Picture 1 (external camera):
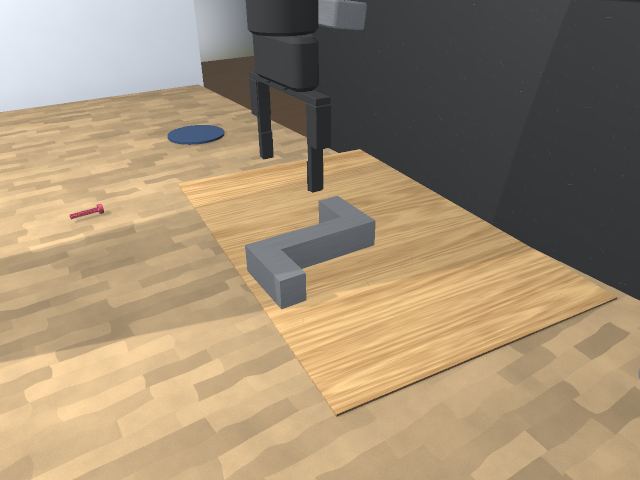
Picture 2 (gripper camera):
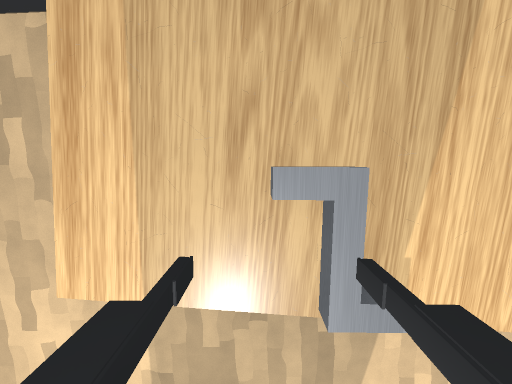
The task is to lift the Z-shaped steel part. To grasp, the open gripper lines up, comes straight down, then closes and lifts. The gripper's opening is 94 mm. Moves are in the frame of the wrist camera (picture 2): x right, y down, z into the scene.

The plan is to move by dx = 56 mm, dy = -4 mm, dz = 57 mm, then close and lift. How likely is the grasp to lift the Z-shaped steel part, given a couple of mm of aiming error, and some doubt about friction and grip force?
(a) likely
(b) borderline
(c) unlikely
a

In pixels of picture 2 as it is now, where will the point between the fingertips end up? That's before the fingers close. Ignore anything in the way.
[337, 239]

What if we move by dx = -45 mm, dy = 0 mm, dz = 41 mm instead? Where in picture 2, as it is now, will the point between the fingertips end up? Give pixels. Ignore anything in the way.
[211, 249]

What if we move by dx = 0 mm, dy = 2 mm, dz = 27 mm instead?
[271, 256]

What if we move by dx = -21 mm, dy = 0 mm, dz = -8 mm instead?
[237, 271]

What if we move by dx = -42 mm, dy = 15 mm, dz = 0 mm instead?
[202, 293]

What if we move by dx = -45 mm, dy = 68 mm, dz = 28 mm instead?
[207, 351]

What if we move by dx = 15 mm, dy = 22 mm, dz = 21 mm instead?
[294, 289]

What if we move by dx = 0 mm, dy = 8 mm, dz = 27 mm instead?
[271, 266]
